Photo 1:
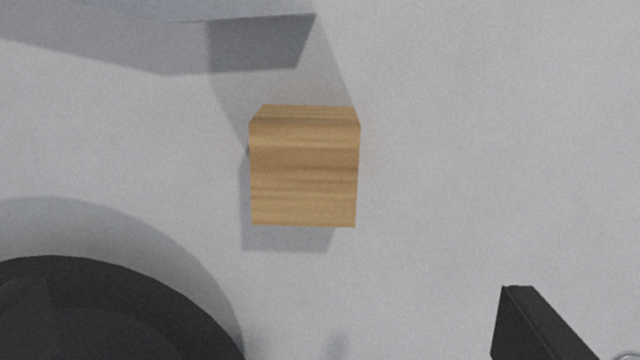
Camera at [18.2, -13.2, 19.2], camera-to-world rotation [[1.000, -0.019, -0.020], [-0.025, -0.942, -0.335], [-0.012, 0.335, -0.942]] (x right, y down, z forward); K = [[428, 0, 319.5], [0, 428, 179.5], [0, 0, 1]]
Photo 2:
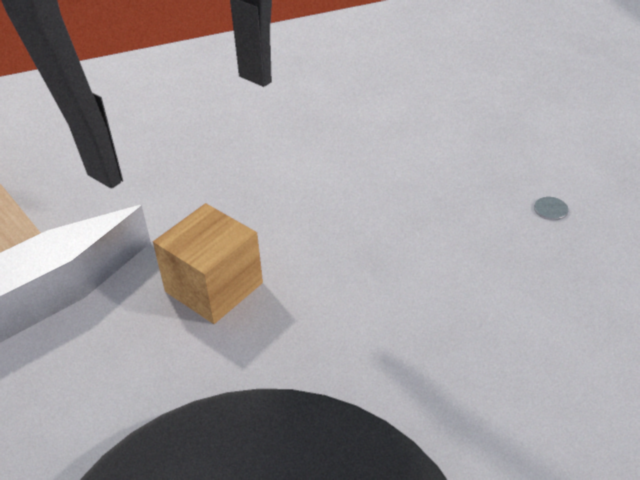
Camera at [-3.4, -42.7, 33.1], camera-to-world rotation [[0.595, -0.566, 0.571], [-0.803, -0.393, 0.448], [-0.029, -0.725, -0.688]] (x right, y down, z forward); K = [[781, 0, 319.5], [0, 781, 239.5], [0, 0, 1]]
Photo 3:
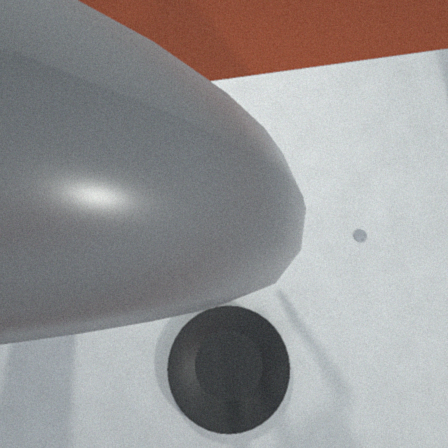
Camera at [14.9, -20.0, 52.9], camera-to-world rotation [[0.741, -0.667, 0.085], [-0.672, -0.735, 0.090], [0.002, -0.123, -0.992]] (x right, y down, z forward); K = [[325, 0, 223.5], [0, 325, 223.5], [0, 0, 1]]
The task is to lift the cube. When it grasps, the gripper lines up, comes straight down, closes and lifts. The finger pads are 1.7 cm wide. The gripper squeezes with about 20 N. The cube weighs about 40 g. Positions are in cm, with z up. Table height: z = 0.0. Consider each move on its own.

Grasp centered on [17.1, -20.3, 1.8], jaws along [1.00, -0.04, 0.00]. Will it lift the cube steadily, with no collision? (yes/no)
yes

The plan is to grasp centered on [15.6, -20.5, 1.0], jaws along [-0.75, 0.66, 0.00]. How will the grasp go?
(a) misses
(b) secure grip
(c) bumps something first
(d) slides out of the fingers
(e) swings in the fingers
d

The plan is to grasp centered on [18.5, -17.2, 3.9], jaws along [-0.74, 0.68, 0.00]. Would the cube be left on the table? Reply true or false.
true

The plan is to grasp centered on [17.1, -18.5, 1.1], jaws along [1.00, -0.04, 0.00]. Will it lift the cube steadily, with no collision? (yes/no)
yes

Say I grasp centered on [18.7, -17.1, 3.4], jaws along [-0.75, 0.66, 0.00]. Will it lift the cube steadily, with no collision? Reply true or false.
false

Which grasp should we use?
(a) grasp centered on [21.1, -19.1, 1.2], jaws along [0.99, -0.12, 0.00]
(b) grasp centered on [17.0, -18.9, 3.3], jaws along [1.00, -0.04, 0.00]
(b)

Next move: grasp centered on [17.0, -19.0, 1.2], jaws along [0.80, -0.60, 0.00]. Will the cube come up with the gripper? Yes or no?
Yes

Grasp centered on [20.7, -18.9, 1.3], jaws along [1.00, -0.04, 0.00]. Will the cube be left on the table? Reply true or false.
true

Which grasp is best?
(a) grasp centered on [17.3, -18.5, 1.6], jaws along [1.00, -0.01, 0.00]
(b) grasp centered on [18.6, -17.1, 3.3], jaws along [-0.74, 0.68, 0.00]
(a)

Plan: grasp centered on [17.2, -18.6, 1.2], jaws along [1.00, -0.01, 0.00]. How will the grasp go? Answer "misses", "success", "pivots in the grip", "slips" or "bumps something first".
success
